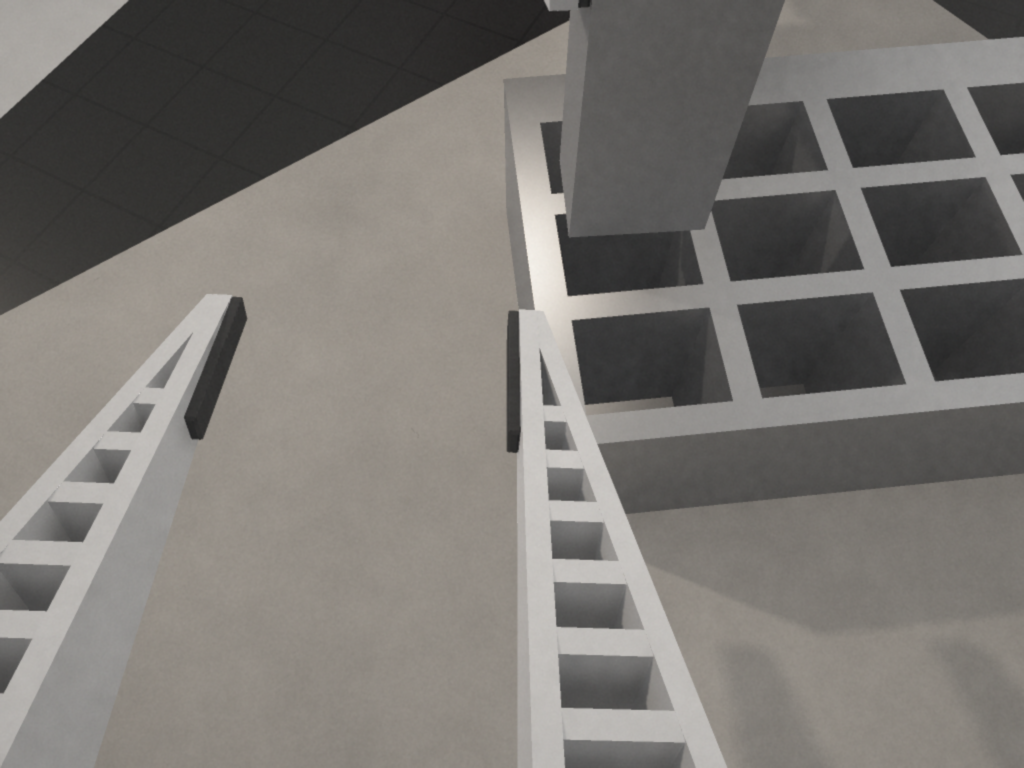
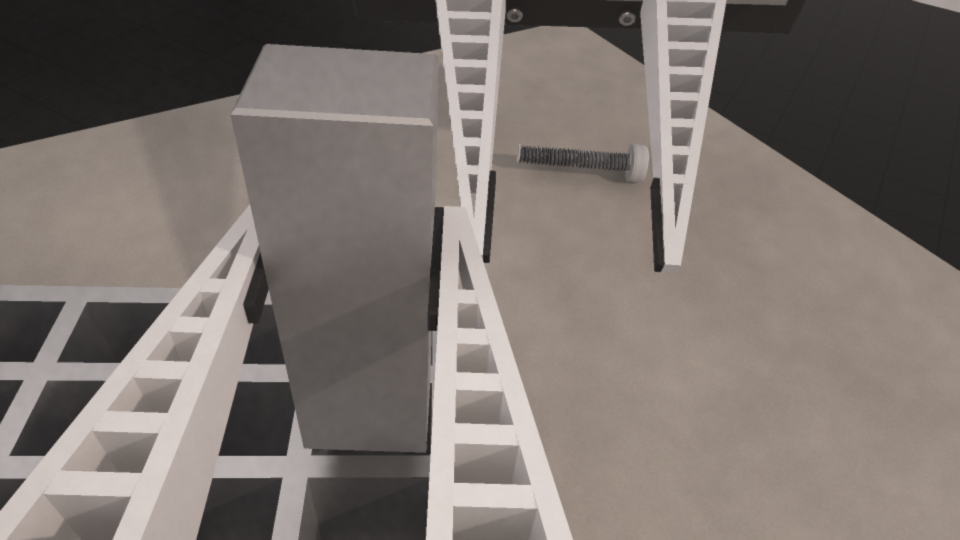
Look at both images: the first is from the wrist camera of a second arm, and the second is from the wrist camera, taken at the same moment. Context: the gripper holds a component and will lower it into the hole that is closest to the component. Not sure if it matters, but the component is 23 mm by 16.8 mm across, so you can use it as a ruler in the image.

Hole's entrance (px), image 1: [627, 248]
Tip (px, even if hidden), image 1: [629, 196]
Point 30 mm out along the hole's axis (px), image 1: [653, 125]
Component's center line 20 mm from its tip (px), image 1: [647, 108]
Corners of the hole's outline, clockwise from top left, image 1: [554, 214], [683, 203], [703, 284], [567, 296]
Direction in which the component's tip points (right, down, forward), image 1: [0.01, 0.44, 0.90]
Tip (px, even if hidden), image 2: [370, 414]
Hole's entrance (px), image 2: [374, 417]
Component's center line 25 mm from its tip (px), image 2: [363, 332]
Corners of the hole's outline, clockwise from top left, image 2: [322, 382], [432, 382], [431, 455], [310, 455]
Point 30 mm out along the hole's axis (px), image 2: [367, 324]
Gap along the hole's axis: 9 mm
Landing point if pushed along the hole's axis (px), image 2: [372, 437]
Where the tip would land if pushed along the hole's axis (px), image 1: [623, 226]
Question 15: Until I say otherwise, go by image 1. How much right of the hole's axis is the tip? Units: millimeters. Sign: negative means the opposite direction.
-1
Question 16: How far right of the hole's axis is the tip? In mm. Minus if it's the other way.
-1
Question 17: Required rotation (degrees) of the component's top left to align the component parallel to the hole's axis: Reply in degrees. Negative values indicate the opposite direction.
0
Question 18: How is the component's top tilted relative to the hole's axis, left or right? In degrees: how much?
0 degrees
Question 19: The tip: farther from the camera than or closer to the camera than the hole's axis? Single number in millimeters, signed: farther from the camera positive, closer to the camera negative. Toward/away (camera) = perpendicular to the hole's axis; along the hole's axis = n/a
+5
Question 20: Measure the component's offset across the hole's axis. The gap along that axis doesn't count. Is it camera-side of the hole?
No.
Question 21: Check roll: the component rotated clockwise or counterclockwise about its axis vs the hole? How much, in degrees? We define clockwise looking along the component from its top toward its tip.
2 degrees clockwise
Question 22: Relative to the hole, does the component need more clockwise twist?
No.
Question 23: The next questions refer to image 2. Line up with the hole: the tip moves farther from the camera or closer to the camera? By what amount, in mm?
5 mm farther
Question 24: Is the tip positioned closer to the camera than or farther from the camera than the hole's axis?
Closer
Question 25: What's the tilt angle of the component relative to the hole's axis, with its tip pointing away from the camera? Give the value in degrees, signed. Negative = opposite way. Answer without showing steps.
0
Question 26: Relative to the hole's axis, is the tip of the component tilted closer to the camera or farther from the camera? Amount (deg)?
0 degrees
